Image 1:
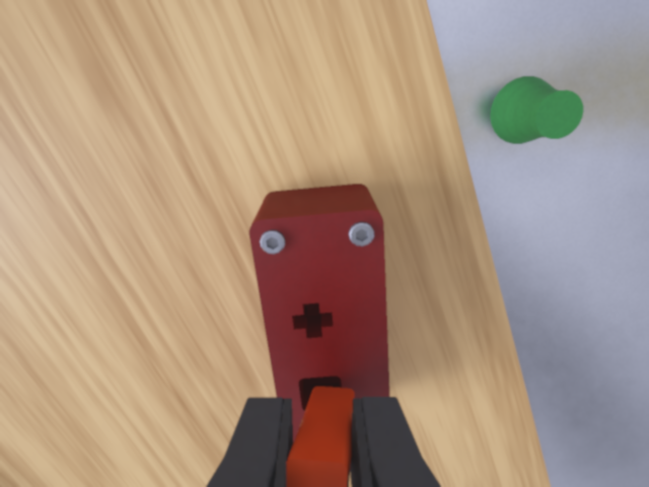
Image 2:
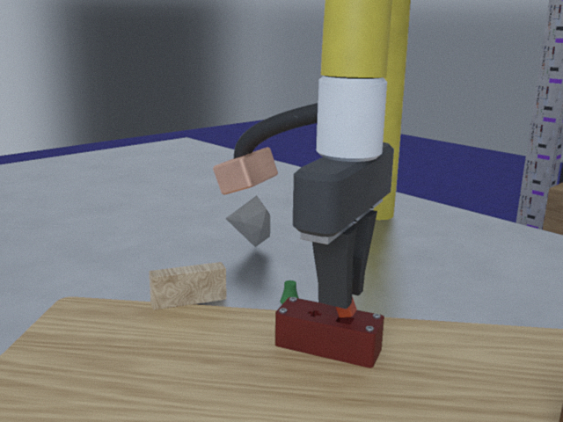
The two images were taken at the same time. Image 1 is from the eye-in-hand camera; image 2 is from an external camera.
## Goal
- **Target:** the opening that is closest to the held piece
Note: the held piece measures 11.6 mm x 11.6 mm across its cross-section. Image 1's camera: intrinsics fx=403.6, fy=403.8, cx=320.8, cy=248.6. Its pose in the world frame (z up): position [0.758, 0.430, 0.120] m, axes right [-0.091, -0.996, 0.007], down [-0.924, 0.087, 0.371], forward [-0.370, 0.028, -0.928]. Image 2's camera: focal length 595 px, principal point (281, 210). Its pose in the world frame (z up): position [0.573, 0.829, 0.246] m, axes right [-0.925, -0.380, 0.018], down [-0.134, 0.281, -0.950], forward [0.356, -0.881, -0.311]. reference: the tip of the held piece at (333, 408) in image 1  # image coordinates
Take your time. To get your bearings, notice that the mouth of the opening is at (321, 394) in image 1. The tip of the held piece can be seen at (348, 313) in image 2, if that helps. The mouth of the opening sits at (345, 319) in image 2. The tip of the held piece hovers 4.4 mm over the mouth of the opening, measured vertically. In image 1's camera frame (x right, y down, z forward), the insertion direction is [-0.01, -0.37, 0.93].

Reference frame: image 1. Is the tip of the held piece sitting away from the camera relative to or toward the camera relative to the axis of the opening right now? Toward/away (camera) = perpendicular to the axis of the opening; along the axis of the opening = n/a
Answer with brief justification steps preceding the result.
Image 1: leading end at (333, 408), opening at (321, 394)
Image 2: leading end at (348, 313), opening at (345, 319)
Let g be the gap along the axis, d the offset away from image 1's camera, and s the offset to the right in image 1
s ≈ 3.2 mm
In image 1 it looks 3.7 mm out along the axis: 0.66 g + 0.75 d - 0.01 s = 3.7
In image 2 it looks 5.2 mm out along the axis: 0.88 g - 0.15 d + 0.45 s = 5.2
Solving: g = 4.5 mm, d = 1.1 mm
So: away

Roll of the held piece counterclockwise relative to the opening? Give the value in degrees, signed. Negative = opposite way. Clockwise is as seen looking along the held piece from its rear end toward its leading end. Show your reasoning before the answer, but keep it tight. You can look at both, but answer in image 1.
Across its leading end, its midline runs from (312, 406) to (354, 409)
Matched to the opening, that would run from (312, 408) to (354, 407)
So it's rolled about 5° clockwise
So: -5

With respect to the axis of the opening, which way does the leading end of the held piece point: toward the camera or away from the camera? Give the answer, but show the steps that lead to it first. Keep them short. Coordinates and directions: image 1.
If it were straight, the held piece would be seen about 43° from end-on
It's seen about 24° from end-on
Its rear end leans 43 - 24 = 19° toward the camera, so its leading end points away from the camera
So: away
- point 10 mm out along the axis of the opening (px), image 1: (321, 421)
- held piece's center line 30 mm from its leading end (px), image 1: (319, 472)
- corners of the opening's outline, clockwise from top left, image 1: (297, 378), (340, 375), (343, 408), (302, 412)
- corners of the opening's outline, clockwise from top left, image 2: (339, 314), (354, 317), (350, 325), (335, 321)
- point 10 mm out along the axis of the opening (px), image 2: (345, 307)
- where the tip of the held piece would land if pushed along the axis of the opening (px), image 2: (347, 318)
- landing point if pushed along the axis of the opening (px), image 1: (332, 396)

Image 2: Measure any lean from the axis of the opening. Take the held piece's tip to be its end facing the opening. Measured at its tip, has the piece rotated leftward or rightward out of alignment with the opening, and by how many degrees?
Rightward, 21°

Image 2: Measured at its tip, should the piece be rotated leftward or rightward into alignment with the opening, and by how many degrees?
Leftward, 21°
